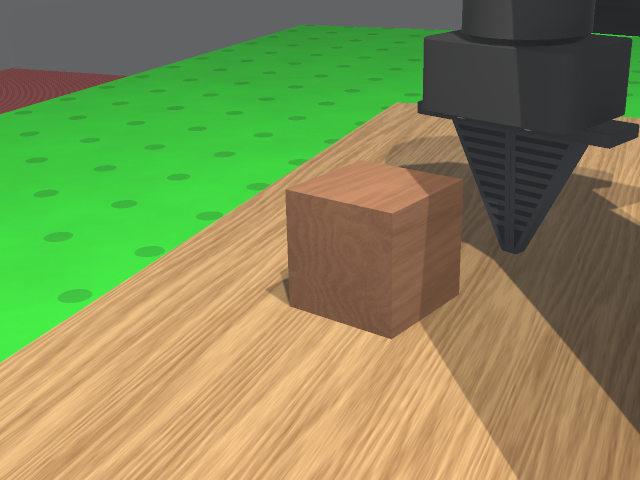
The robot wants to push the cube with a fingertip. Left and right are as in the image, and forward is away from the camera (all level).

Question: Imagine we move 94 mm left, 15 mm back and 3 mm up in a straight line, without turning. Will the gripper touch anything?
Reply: Yes
